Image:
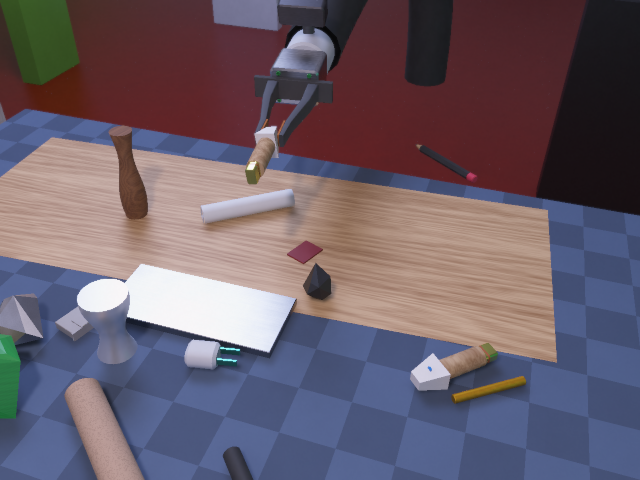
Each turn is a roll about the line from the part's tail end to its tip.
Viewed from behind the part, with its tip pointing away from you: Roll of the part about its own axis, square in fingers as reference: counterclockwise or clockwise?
Clockwise
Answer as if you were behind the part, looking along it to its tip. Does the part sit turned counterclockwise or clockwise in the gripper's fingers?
Clockwise
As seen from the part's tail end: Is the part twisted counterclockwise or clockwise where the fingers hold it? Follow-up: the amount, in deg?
Clockwise, 7°
